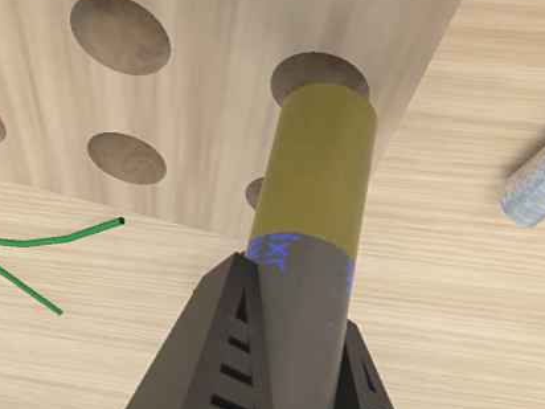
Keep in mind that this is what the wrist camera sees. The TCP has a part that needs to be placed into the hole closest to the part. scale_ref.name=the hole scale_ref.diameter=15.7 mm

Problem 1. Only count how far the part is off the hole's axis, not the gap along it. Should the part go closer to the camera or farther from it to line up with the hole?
Farther
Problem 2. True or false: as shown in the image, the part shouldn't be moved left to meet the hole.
False
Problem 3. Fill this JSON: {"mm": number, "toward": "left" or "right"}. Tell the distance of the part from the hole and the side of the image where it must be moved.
{"mm": 2.3, "toward": "left"}
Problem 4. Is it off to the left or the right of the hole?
right
